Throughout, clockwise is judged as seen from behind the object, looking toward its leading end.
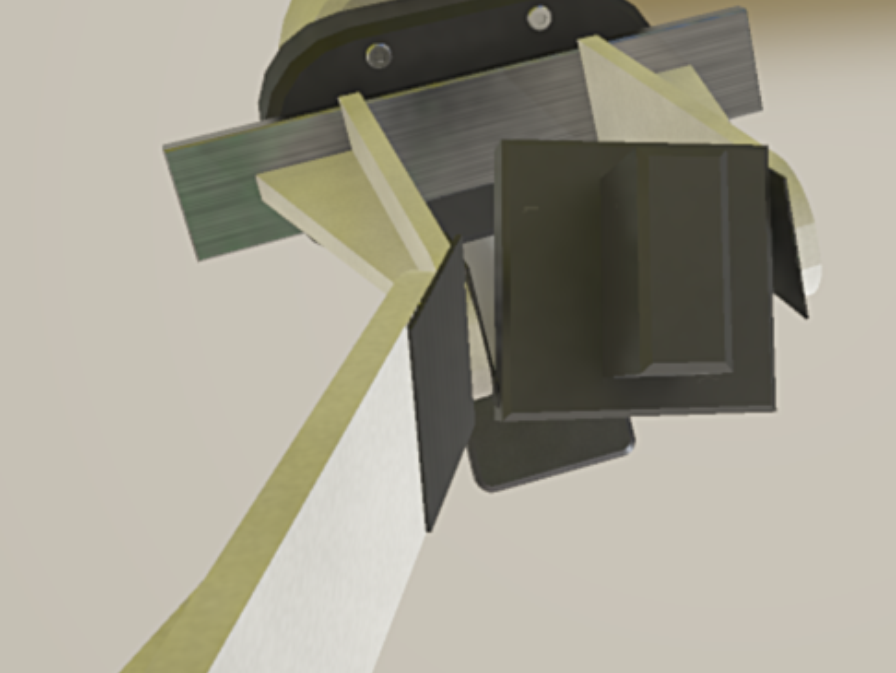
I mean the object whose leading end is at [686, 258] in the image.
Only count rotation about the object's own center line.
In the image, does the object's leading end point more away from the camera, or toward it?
toward

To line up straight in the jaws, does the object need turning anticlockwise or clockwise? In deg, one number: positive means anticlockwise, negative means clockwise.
-16
